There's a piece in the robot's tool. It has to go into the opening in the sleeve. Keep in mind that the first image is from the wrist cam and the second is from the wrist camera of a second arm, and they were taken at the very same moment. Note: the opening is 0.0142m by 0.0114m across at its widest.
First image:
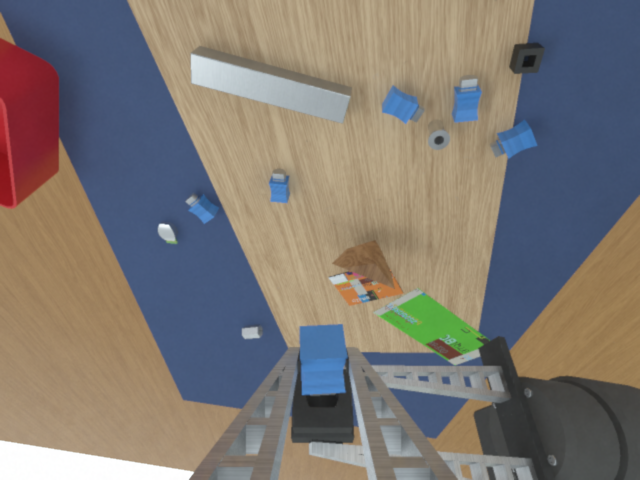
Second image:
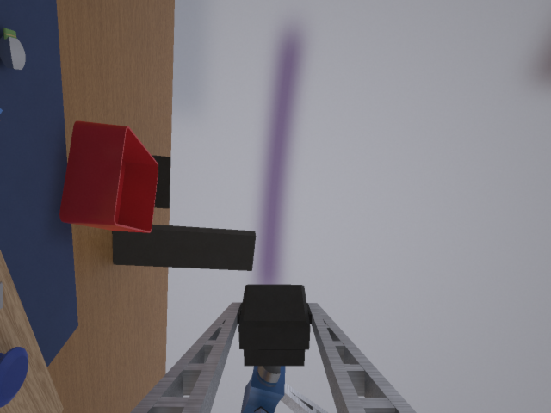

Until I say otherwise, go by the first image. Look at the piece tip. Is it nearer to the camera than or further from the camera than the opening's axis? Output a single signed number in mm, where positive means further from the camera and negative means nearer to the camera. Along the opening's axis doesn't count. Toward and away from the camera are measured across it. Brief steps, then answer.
The first image: tip at (322, 387), opening at (322, 396)
The second image: tip at (273, 362), opening at (274, 344)
Let g be the gap along the axis, d the offset away from the first image's camera, and s the offset to the right in the first image
s ≈ 0.0 mm
In the first image it looks 3.6 mm out along the axis: 0.29 g + 0.96 d = 3.6
In the second image it looks 8.2 mm out along the axis: 0.72 g + 0.7 s = 8.2
Solving: g = 11.4 mm, d = 0.3 mm
Answer: 0.3

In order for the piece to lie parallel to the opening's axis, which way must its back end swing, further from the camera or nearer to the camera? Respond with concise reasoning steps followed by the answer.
If it were straight, the piece would be seen about 18° from end-on
It's seen about 33° from end-on
Its back end leans 33 - 18 = 15° further from the camera, so its tip points nearer to the camera
Answer: nearer

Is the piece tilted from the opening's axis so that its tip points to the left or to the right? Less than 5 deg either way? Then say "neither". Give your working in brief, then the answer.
Tip at (322, 387)
20 mm back along its center line: (322, 357)
If it were straight, that would be at (322, 370)
The difference has a component of 0.0 px to the left
At about 2.55 px/mm, that's 0.0 / 2.55 = 0.0 mm
Its back end leans asin(0.0 / 20) = 0° that way
Answer: neither

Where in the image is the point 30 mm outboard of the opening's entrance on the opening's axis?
(322, 372)

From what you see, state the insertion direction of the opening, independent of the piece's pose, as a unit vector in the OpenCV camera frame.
[0.01, 0.65, 0.76]

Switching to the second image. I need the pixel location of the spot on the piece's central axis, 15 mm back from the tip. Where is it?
(265, 385)

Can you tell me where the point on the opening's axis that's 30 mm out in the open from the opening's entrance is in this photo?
(274, 391)

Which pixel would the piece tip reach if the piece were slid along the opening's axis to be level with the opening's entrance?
(273, 344)

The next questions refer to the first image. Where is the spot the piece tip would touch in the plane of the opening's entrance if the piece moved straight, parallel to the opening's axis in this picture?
(322, 395)
